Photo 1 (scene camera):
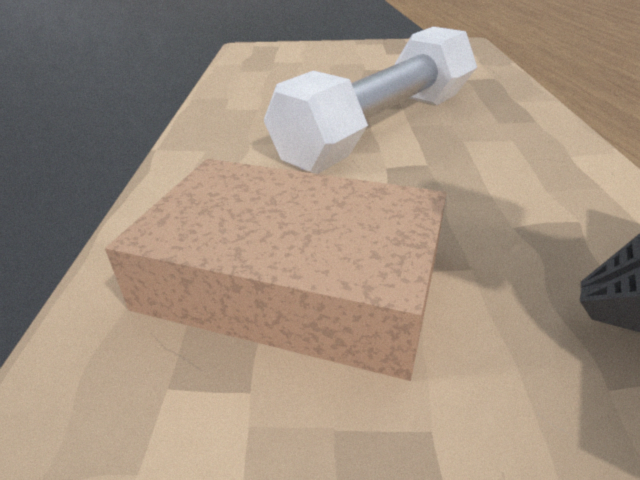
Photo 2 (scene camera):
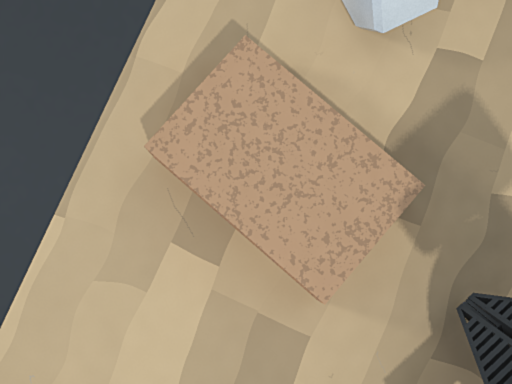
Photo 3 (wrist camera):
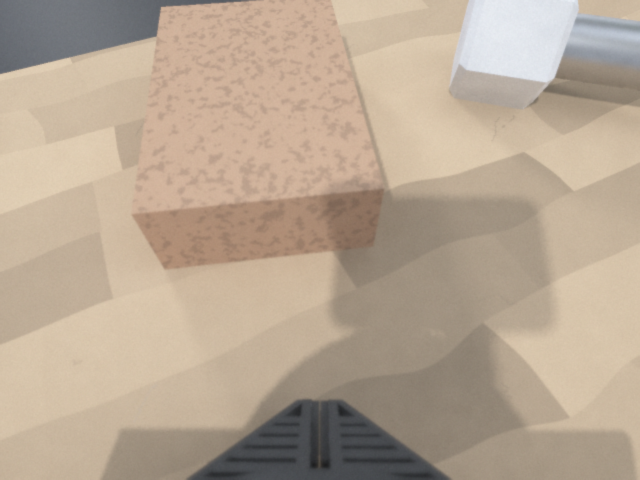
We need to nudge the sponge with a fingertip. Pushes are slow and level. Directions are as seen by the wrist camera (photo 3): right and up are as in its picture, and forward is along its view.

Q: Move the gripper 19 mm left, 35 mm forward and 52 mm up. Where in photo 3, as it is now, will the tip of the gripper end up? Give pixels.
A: [261, 212]

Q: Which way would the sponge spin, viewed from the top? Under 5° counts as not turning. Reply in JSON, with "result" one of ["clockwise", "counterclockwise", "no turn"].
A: {"result": "no turn"}
